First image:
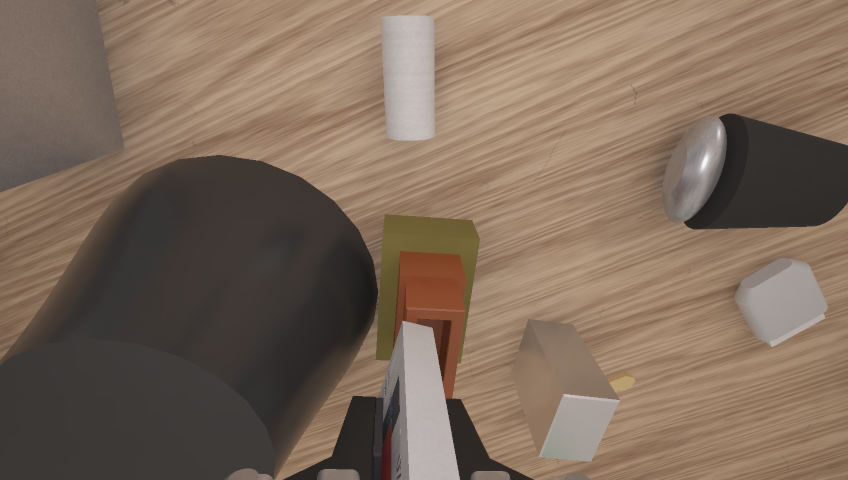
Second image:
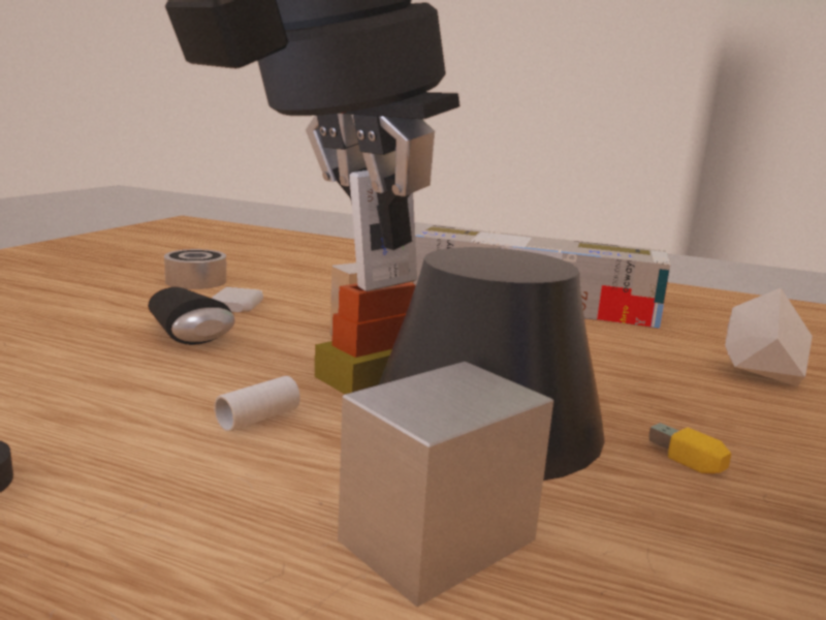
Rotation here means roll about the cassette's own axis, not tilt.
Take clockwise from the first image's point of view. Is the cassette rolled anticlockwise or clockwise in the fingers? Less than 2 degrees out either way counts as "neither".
Clockwise
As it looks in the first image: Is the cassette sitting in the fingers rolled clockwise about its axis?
Yes
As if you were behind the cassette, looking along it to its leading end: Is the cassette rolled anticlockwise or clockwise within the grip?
Clockwise
